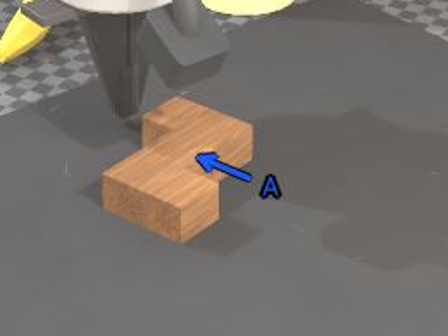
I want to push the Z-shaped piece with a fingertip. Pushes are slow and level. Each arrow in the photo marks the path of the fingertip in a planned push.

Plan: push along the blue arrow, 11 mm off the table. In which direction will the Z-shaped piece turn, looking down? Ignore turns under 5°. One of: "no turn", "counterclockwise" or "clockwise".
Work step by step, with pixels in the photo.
The push goes from (248, 178) to (199, 157).
In the photo, it goes mostly left.
The center of mass is at (179, 166).
The push's line passes above the center of mass.
Pushing left, above the center of mass, turns it counterclockwise.
Answer: counterclockwise
